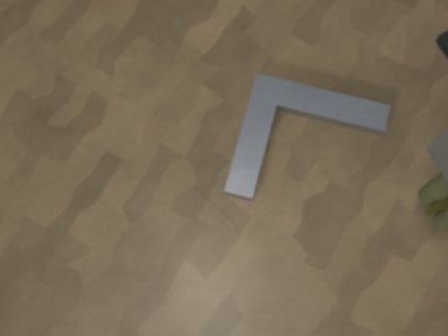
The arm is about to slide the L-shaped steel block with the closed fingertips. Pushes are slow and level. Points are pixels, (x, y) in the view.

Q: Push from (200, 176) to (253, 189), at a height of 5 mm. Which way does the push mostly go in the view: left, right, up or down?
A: right

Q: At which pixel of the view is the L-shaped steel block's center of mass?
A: (291, 123)

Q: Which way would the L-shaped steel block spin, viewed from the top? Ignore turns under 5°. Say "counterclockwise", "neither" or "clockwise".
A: counterclockwise
